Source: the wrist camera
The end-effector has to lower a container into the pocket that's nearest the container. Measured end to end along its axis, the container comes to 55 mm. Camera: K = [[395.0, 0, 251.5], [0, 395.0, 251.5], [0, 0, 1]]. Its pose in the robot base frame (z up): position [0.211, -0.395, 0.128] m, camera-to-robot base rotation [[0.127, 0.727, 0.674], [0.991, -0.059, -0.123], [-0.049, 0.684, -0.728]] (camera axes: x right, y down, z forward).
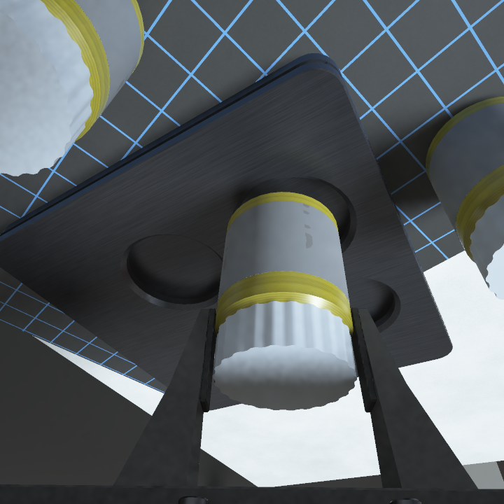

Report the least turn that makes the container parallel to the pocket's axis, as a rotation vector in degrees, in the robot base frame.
[0, -3, 0]

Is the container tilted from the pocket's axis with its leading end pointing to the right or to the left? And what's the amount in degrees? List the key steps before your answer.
Leading end at (281, 231)
50 mm back along its center line: (283, 363)
If it were straight, that would be at (282, 357)
The difference has a component of 0.3 px to the right
At about 3.85 px/mm, that's 0.3 / 3.85 = 0.1 mm
Its tail end leans asin(0.1 / 50) = 0° that way
Final answer: 0 degrees

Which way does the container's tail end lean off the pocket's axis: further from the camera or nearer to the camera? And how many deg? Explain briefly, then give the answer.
Leading end at (281, 231)
50 mm back along its center line: (283, 363)
If it were straight, that would be at (282, 357)
The difference has a component of 5.9 px further from the camera
At about 2.09 px/mm, that's 5.9 / 2.09 = 2.8 mm
Its tail end leans asin(2.8 / 50) = 3° that way, so its leading end points nearer to the camera
Final answer: 3 degrees further

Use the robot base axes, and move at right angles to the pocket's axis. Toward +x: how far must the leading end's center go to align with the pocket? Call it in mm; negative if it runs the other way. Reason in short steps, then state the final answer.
Move to the right ≈ 4.0 mm, along [0.05, 1.00, 0.00]
Move further from the camera ≈ 6.0 mm, along [1.00, -0.05, 0.00]
x: 4.0 × 0.05 + 6.0 × 1.0 = 6.2 mm
Final answer: 6.2

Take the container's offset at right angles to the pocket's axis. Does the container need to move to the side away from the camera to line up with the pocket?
Yes

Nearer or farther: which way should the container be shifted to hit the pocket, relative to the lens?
Farther

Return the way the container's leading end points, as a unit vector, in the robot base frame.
[-0.06, 0.00, -1.00]

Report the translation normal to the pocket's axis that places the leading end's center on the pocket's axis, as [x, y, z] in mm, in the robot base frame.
[6.2, 3.7, 0.0]

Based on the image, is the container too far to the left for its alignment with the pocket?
Yes

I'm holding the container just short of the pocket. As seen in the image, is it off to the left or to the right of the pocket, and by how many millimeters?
To the left, 4.0 mm

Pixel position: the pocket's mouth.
(292, 229)

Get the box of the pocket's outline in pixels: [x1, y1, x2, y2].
[236, 180, 351, 269]

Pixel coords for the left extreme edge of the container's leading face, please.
(233, 233)

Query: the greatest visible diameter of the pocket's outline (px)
115

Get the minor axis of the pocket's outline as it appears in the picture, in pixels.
88

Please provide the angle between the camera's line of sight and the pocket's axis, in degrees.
40

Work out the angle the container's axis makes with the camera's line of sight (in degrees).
43

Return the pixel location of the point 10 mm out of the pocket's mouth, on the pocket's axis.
(293, 247)

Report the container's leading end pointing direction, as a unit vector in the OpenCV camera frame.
[0.04, -0.72, 0.69]

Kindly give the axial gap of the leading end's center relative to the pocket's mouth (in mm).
8.6

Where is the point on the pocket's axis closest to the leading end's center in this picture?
(293, 244)

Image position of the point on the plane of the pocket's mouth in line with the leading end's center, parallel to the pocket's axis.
(281, 216)
